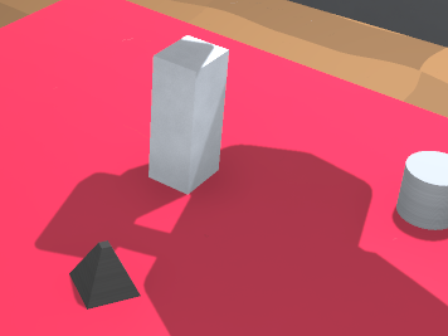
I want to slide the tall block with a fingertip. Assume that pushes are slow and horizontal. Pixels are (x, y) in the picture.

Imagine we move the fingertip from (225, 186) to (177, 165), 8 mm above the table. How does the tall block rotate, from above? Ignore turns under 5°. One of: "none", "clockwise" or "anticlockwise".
clockwise
